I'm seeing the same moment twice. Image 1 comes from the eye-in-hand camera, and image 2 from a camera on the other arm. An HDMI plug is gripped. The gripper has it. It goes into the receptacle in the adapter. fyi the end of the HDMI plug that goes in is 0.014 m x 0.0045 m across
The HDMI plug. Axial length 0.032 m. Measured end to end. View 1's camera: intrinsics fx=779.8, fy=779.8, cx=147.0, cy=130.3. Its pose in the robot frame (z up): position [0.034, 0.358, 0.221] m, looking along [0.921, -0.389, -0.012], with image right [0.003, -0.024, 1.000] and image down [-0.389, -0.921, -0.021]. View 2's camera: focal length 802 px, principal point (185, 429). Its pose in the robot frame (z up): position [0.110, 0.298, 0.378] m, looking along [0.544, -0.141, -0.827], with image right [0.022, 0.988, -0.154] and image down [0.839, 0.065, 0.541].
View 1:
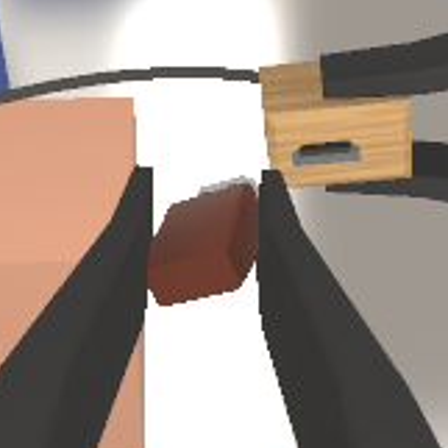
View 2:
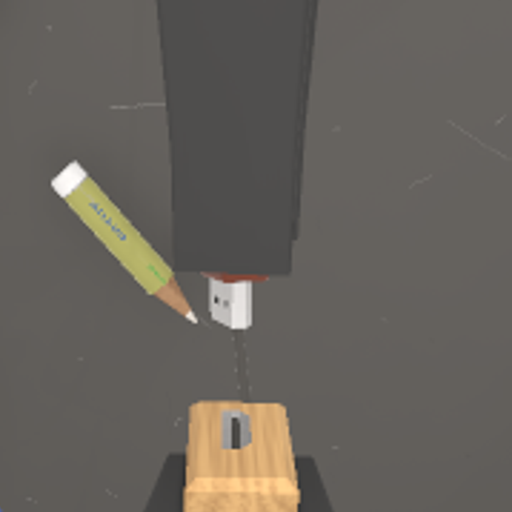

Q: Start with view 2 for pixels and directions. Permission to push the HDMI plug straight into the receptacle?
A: Not yet. Tilt the HDMI plug's rear end 11.2 degrees closer to the camera, pivoting on its tip. Twist it 17.2 degrees clockwise, as seen from its rear end. Move the HDMI plug 1 mm right and 22 mm closer to the camera. Then push it straight in.
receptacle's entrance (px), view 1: (326, 153)
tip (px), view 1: (225, 189)
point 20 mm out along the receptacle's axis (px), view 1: (339, 195)
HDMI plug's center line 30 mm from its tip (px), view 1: (193, 271)
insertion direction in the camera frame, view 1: [0.08, -0.39, 0.92]
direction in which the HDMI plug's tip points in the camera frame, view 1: [0.27, -0.41, 0.87]
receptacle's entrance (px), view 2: (236, 428)
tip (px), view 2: (232, 323)
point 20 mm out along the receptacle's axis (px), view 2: (238, 324)
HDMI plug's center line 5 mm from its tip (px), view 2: (232, 297)
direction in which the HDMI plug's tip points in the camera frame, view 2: [0.01, 0.96, 0.30]
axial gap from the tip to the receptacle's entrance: 12 mm
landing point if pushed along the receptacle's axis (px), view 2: (231, 377)
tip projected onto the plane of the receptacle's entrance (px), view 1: (225, 165)
